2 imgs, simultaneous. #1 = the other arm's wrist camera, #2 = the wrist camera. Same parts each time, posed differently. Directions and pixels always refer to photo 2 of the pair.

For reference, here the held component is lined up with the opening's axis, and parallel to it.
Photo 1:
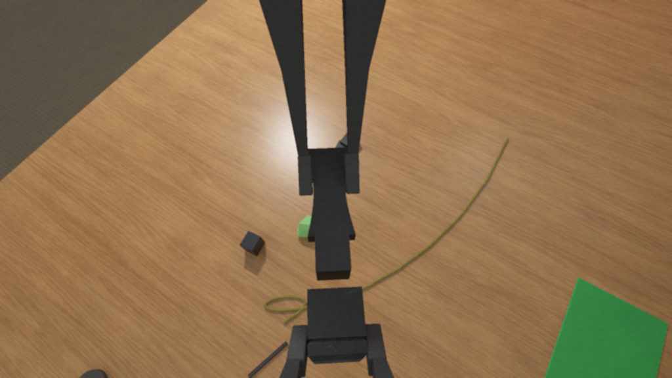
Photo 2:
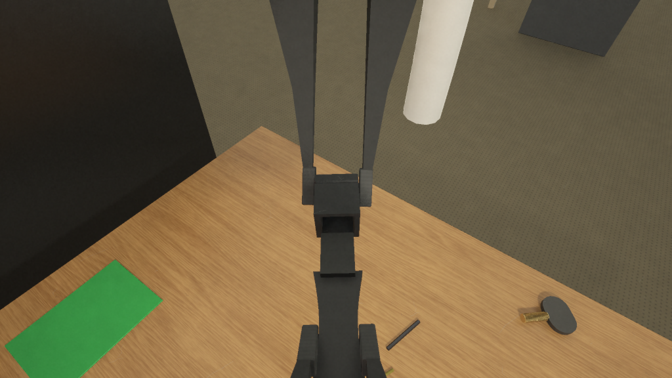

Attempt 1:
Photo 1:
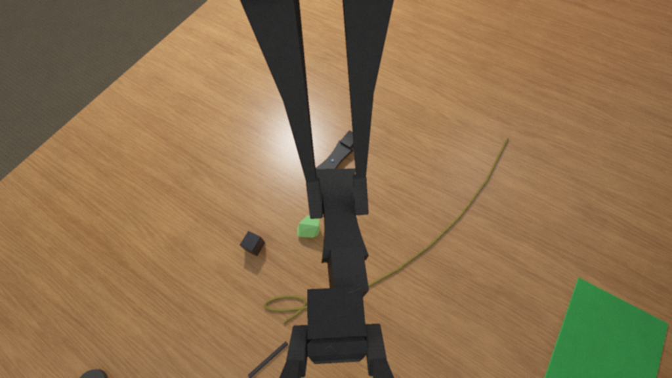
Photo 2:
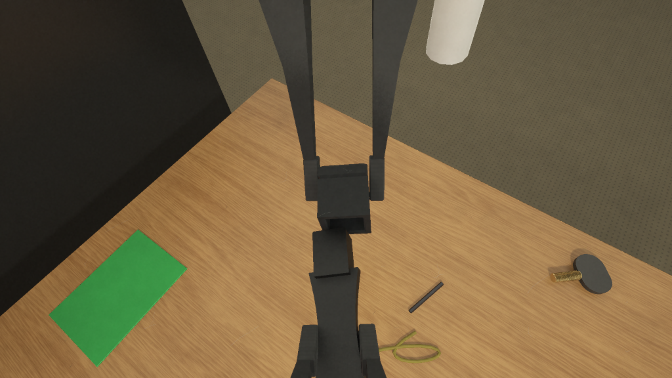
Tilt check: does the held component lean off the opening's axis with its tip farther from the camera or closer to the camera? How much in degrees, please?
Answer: 0 degrees
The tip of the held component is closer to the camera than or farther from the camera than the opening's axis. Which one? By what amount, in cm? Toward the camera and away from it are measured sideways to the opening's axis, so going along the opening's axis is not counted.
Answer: Farther, 0.98 cm
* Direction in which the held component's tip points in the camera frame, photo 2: [-0.06, -0.88, 0.47]

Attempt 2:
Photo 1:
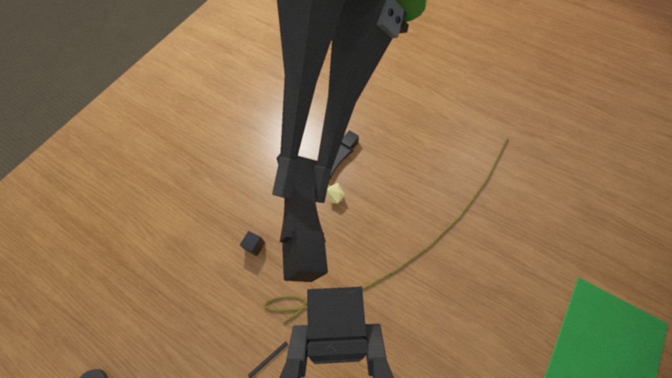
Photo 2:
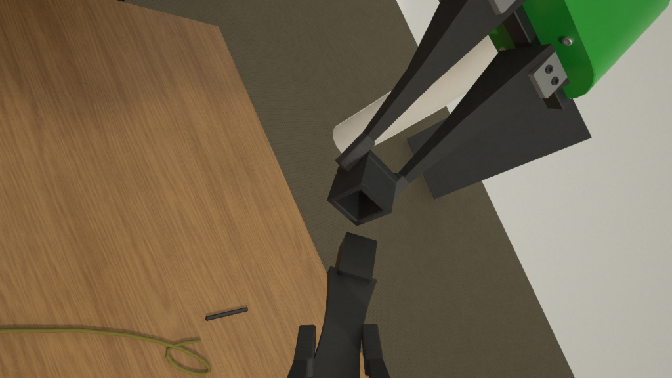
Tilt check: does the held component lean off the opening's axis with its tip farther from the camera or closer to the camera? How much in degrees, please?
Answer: Closer, 3 degrees
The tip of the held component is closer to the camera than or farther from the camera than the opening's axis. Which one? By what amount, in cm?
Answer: Farther, 1.54 cm
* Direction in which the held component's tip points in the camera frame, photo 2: [0.19, -0.75, 0.63]

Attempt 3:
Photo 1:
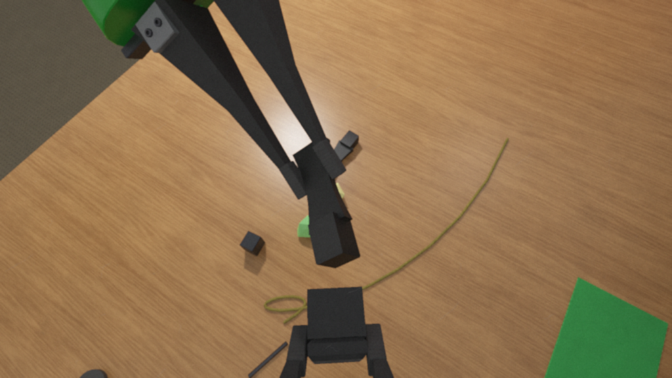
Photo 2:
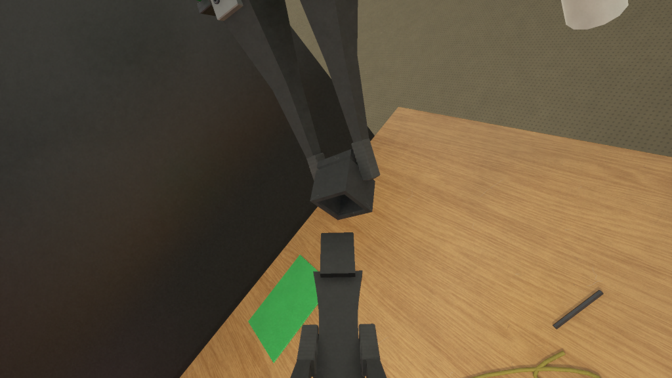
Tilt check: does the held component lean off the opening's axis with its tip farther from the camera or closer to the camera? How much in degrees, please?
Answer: Farther, 7 degrees
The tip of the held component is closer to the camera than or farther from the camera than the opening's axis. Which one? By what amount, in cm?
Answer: Farther, 0.53 cm
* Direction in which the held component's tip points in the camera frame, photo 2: [-0.01, -0.79, 0.61]

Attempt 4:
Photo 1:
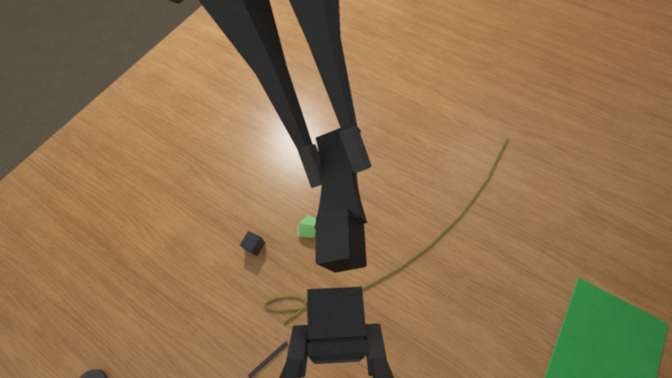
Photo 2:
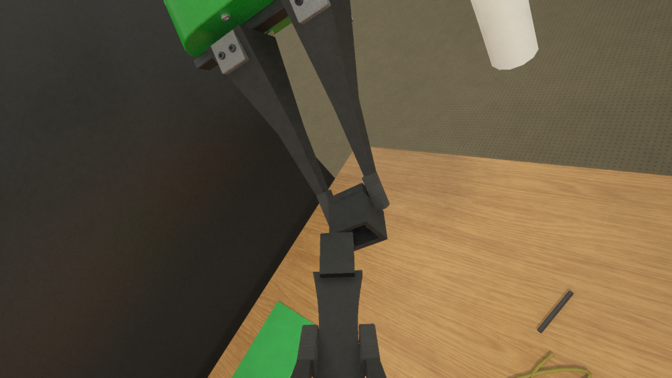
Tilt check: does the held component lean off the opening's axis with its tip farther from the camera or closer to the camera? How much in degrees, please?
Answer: Closer, 1 degree
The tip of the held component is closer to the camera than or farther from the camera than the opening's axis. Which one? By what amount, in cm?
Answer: Closer, 1.18 cm
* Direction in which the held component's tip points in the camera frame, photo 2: [-0.01, -0.79, 0.61]
